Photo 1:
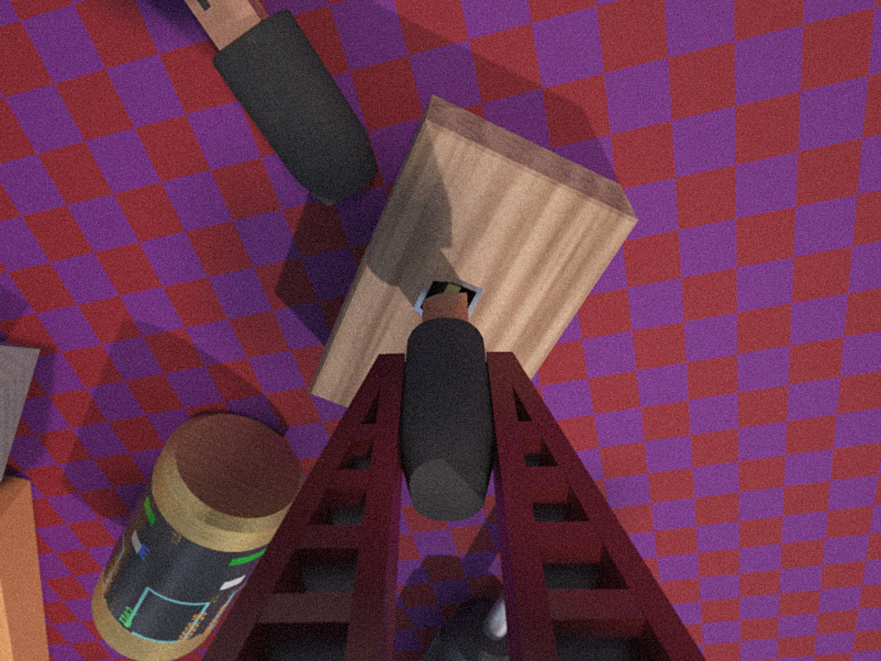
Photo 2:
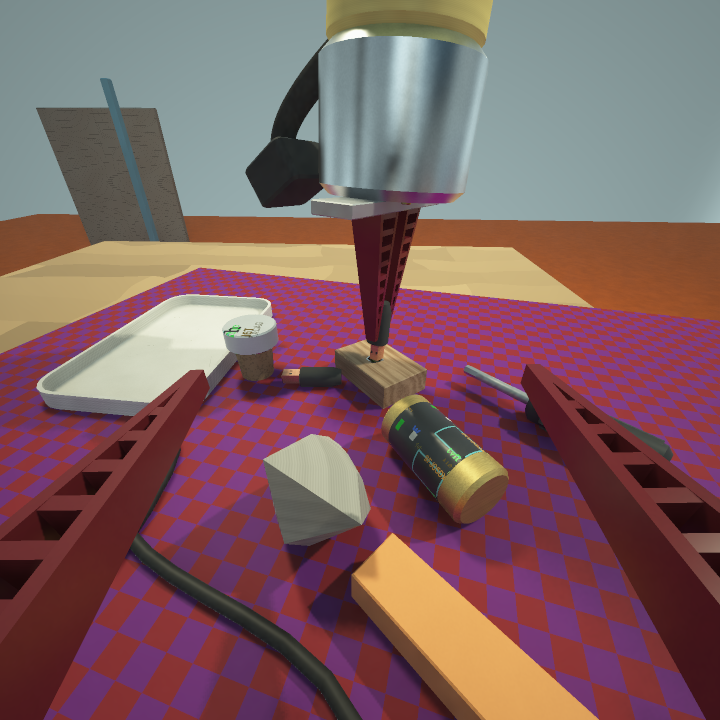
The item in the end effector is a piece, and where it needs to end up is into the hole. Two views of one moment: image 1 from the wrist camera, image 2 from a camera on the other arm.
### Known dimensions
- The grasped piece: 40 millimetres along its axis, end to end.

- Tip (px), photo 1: [444, 312]
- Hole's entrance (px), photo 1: [446, 302]
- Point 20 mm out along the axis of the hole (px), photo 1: [440, 371]
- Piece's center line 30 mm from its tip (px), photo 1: [447, 434]
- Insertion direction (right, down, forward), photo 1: [0.06, -0.54, 0.84]
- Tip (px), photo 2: [375, 357]
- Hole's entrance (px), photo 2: [374, 358]
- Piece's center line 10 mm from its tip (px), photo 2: [376, 344]
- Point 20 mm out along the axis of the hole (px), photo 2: [375, 332]
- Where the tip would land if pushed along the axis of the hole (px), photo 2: [375, 359]
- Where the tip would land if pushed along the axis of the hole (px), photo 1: [445, 308]
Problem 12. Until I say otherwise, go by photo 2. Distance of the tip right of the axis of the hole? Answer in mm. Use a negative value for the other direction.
0.9
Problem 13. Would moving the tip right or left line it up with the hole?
Left
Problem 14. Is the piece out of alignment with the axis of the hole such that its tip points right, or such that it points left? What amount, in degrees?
Left, 3°
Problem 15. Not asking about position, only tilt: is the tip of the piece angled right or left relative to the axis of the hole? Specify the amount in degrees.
Left, 3°
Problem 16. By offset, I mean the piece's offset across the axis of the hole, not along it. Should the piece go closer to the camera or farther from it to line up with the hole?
Farther
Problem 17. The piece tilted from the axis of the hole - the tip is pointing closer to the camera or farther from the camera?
Closer
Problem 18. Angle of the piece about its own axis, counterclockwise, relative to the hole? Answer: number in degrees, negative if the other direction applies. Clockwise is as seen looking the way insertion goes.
25
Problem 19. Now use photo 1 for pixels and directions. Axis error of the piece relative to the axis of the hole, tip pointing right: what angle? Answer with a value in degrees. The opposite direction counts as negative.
-4
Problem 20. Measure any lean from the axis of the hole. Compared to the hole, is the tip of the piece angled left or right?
Left.
